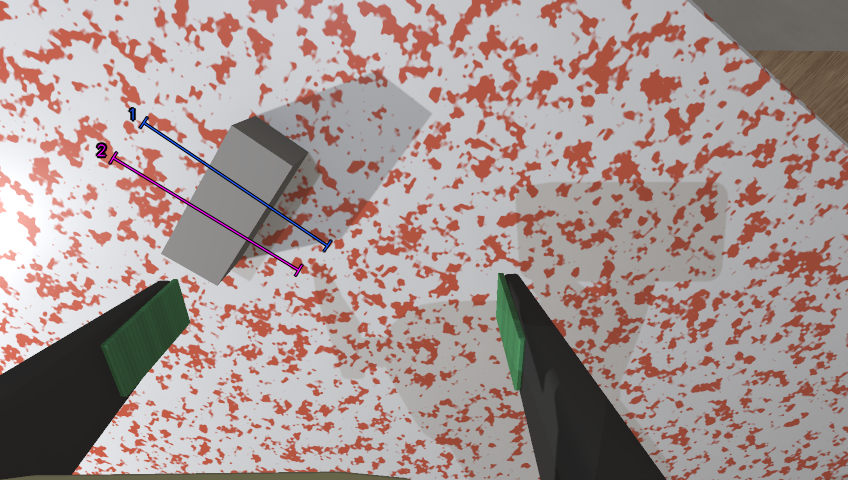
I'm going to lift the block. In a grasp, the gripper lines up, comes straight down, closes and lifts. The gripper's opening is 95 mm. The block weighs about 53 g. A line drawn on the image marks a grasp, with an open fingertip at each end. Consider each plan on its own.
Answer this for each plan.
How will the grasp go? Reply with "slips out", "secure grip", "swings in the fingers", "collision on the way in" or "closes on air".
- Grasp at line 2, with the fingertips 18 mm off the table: secure grip
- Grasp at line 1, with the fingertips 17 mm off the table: secure grip
